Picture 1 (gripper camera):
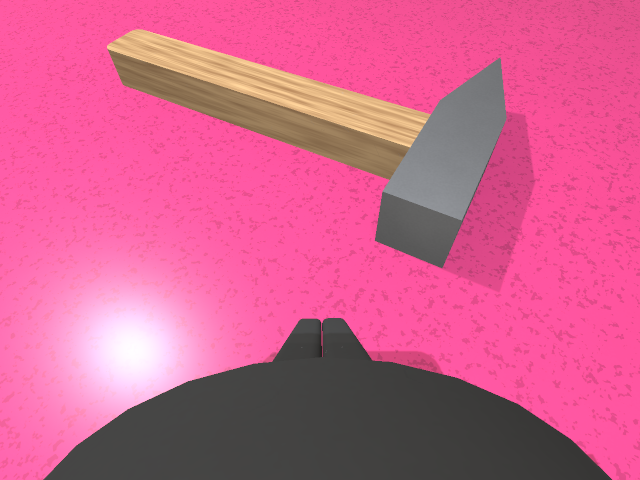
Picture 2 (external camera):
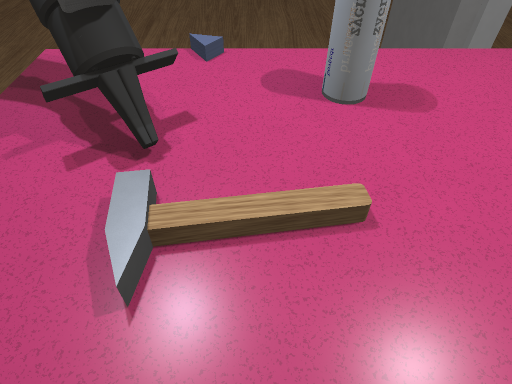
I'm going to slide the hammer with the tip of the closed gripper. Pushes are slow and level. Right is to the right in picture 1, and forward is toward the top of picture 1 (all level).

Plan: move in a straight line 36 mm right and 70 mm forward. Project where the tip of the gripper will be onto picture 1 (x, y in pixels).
(415, 175)

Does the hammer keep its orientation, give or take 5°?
Yes
